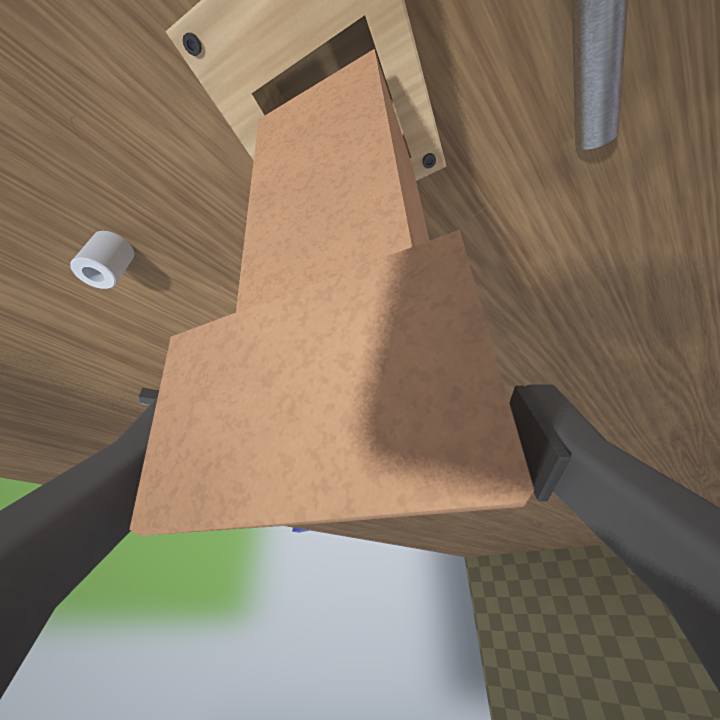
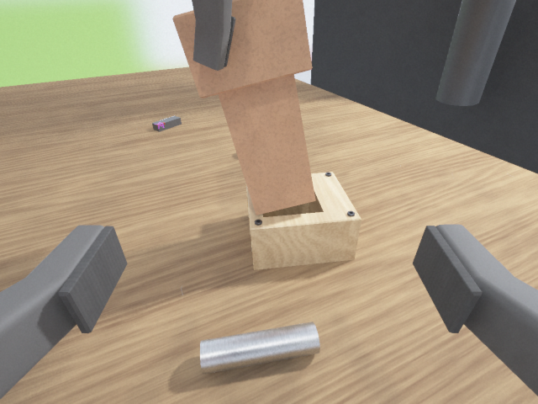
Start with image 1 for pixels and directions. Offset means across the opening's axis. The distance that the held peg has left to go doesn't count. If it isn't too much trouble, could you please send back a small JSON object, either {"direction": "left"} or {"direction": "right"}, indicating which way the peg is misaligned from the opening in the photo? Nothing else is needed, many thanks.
{"direction": "right"}

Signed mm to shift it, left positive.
2.8 mm

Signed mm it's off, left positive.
-2.8 mm

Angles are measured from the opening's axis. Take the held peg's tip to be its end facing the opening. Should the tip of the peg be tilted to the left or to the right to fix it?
The tip should be tilted to the right.

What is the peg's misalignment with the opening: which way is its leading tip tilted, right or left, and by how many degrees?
Left, 5.6 degrees

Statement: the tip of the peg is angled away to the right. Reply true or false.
false

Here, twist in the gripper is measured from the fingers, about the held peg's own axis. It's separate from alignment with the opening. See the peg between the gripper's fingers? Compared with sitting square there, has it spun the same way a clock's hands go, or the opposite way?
It has spun the opposite way to a clock's hands, by 24.2°.

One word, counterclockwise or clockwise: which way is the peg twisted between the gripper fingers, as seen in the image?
counterclockwise

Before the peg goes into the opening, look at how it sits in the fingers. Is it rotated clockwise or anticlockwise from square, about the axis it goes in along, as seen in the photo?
It's rotated anticlockwise from square.

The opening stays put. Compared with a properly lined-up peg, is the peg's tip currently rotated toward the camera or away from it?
The tip is rotated 9.9° toward the camera.

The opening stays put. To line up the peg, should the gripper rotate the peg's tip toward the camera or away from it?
Rotate the tip 9.9° away from the camera.

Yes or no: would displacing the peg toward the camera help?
Yes

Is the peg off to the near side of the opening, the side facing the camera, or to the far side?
far

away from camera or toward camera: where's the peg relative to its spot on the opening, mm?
away from camera, 4.1 mm
